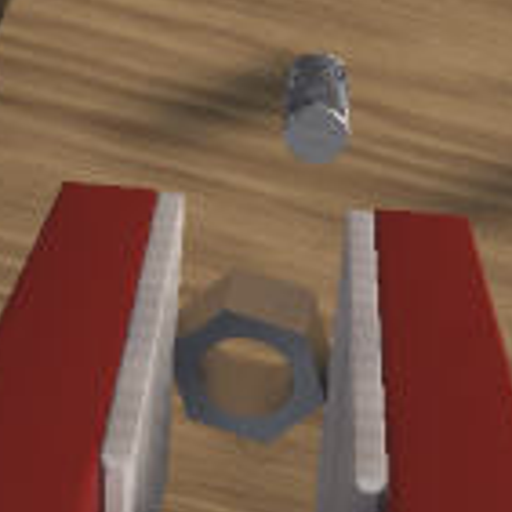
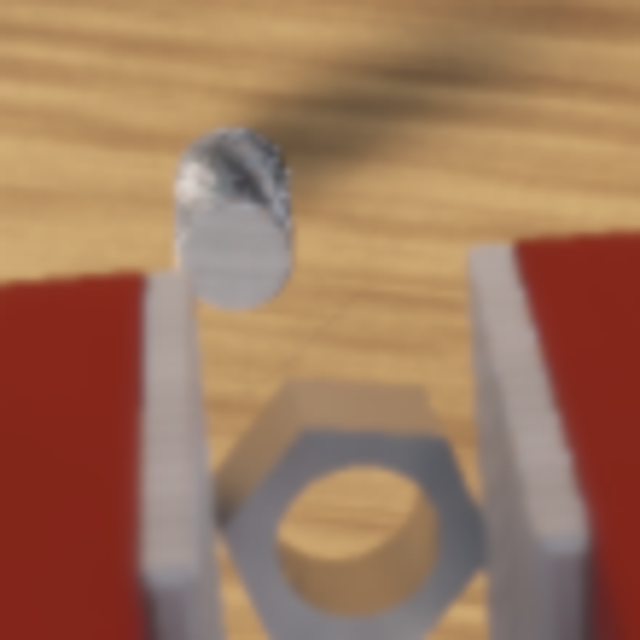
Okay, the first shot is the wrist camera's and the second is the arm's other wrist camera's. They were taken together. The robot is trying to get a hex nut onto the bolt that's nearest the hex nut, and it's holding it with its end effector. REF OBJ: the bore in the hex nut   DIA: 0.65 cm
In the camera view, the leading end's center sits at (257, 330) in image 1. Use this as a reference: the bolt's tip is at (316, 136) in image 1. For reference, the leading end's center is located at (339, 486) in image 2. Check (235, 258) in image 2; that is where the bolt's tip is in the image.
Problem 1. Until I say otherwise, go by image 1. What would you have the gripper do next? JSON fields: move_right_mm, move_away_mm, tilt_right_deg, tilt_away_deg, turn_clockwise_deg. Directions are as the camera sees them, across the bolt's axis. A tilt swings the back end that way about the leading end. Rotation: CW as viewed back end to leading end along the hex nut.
{"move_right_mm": 3.9, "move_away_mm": -0.6, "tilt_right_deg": 6, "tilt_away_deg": 0, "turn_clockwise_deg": 0}
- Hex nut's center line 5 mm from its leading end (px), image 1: (246, 377)
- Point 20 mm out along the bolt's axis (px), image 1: (313, 269)
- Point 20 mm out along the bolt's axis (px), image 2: (243, 437)
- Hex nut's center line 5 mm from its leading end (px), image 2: (358, 542)
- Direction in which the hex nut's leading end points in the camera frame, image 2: [-0.12, -0.34, 0.93]
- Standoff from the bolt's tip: 26.7 mm
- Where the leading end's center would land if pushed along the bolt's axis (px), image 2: (311, 238)
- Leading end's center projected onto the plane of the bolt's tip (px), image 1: (272, 139)
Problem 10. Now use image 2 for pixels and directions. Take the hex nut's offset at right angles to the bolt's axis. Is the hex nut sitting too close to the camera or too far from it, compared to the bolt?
Too close
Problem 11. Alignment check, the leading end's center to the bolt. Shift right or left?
Left
